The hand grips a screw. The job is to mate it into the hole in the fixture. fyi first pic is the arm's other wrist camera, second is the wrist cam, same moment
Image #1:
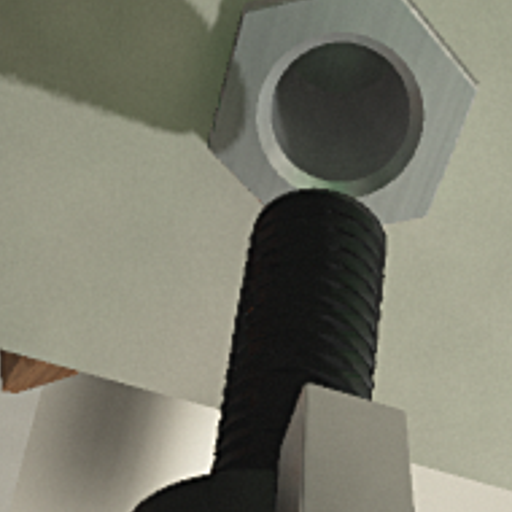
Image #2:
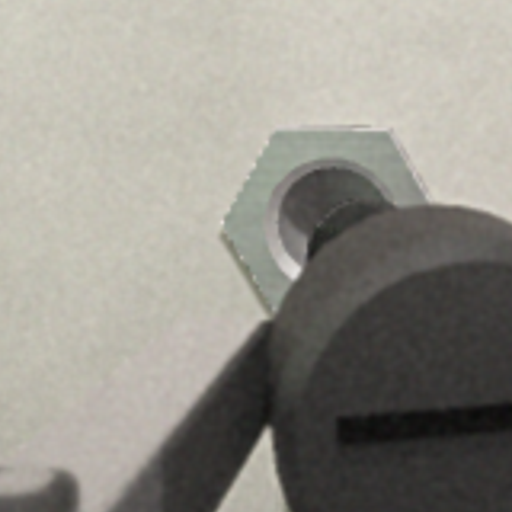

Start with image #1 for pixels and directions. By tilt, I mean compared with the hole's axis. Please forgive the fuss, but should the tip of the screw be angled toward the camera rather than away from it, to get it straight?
No
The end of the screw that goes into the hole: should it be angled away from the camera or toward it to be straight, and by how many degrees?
Away from the camera, 16.4°
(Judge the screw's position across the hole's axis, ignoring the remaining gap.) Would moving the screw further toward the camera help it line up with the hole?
Yes
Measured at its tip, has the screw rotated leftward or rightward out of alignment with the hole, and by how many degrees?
Rightward, 3.5°
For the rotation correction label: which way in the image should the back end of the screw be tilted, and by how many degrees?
Right, 3.5°
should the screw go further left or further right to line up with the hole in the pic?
further right
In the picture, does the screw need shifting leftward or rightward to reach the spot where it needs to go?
It needs shifting rightward.
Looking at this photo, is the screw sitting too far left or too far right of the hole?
It's sitting too far left.
